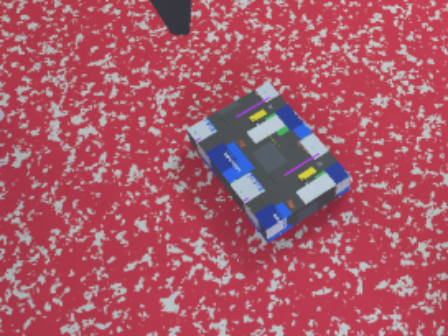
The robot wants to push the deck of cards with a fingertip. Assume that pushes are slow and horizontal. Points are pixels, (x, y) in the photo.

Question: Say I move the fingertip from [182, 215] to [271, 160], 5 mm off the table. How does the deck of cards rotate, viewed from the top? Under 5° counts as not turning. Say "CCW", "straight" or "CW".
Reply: straight
